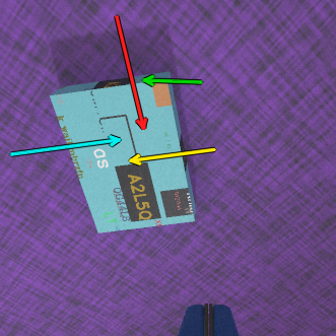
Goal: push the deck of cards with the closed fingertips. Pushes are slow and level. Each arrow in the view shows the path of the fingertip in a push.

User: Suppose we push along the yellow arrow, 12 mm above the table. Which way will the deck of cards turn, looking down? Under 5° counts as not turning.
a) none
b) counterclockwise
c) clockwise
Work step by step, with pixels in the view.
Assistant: The push goes from (214, 149) to (131, 160).
In the view, it goes mostly left.
The center of mass is at (131, 158).
The push's line passes through the center of mass.
Pushing left, through the center of mass, slides it with almost no turn.
Answer: a
